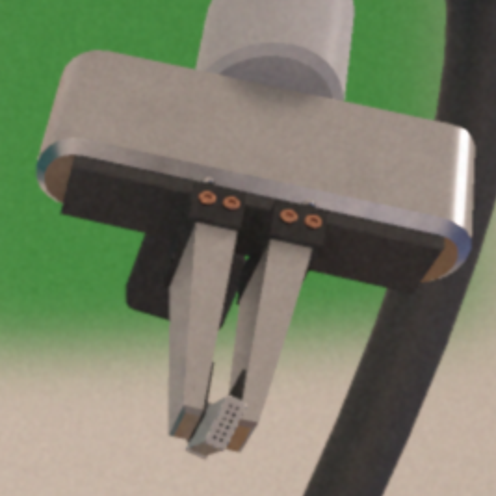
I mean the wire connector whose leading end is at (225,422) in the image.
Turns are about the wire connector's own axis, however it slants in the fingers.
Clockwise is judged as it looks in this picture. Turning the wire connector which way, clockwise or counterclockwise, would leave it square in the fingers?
counterclockwise
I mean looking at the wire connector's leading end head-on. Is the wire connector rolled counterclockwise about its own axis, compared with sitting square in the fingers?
no
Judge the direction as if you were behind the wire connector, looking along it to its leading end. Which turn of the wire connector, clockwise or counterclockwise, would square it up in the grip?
clockwise
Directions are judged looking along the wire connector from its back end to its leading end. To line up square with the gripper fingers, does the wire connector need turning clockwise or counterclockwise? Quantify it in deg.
clockwise, 11 deg
